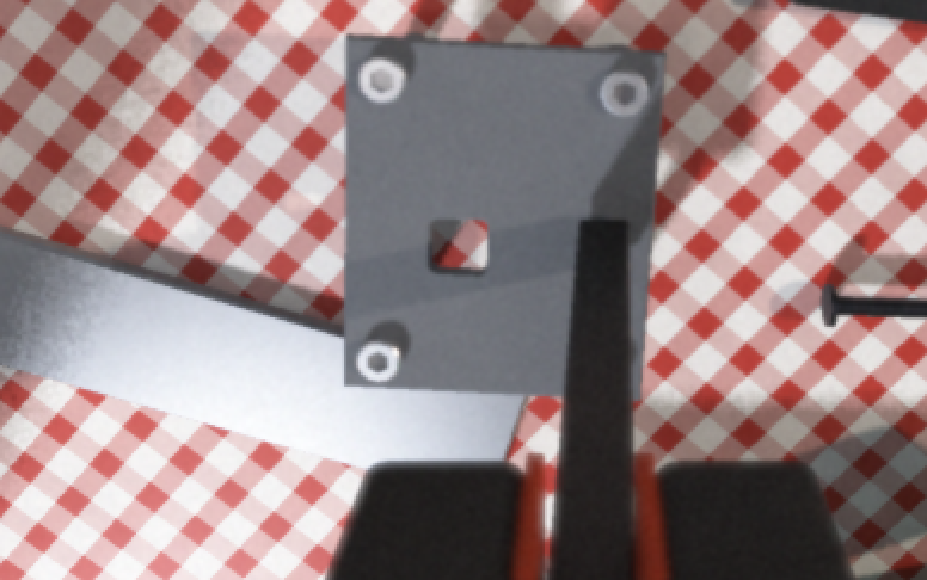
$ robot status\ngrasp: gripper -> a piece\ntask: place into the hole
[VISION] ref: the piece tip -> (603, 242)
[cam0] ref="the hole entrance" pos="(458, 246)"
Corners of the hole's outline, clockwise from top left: (431, 218), (487, 221), (486, 274), (429, 271)
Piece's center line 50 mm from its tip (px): (594, 516)
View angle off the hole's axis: 24°
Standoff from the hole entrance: 2 mm
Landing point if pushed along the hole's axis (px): (603, 237)
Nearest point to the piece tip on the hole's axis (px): (456, 251)
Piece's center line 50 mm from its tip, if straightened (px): (612, 459)
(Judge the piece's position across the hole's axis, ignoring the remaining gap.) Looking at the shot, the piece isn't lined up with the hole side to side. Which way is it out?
Right
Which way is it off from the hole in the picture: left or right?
Right
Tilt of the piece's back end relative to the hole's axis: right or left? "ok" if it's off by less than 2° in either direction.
ok
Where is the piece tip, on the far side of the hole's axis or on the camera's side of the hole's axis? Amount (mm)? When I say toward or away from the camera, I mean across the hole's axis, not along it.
Camera's side, 5 mm
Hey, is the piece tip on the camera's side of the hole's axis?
Yes
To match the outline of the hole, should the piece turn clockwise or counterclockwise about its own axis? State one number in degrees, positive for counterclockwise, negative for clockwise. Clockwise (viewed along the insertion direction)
-3
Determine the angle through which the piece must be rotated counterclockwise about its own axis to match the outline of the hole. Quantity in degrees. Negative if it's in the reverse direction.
-3
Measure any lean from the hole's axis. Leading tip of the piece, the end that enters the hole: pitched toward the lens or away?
Toward the lens
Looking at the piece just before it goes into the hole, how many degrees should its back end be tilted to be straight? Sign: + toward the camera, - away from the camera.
+7°
